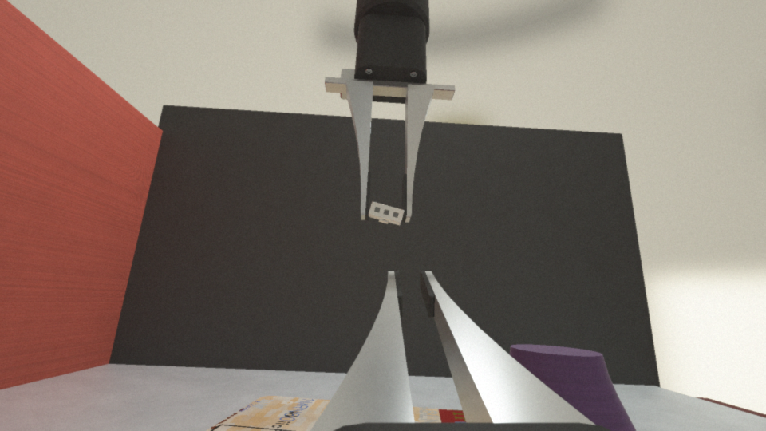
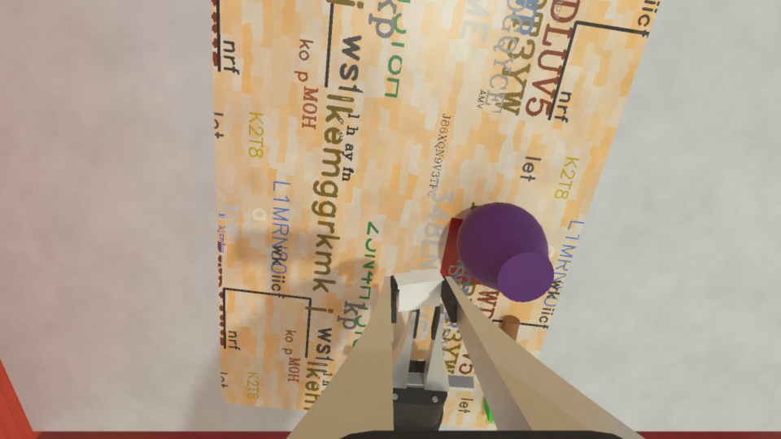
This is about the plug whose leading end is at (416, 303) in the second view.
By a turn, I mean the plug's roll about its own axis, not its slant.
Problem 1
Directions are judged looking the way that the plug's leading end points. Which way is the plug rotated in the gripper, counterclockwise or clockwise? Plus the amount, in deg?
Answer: 12° counterclockwise
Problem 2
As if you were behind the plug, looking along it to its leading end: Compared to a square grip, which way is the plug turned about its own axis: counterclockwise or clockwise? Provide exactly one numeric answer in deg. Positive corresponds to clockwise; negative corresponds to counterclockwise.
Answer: -12
